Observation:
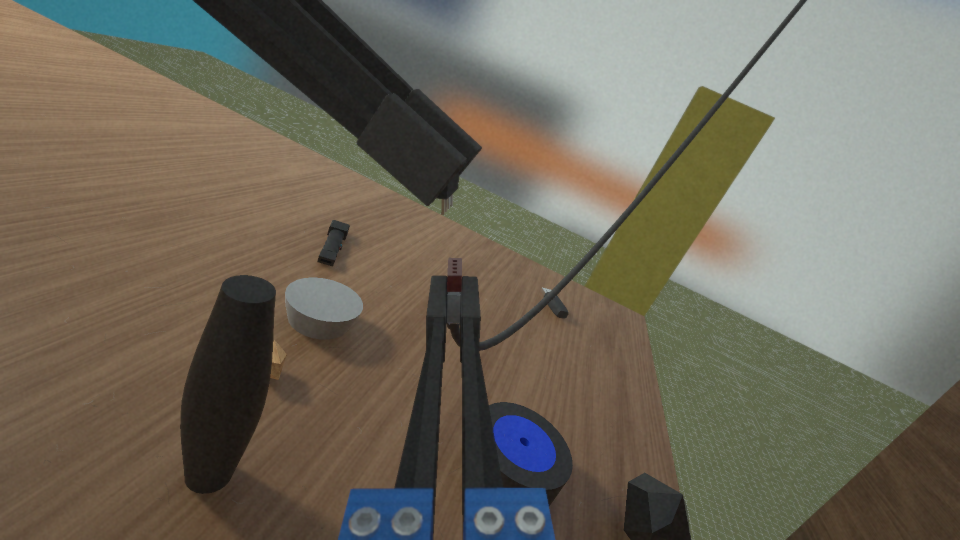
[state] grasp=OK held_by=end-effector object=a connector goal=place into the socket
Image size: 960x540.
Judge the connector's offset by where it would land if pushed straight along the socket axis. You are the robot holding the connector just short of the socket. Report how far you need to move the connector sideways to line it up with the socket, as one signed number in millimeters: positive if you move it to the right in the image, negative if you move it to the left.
+4 mm
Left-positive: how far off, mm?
4 mm
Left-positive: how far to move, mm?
-4 mm
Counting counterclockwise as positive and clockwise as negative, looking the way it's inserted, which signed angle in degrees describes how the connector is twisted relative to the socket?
-16°
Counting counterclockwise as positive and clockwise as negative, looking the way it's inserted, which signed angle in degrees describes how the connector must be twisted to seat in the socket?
16°
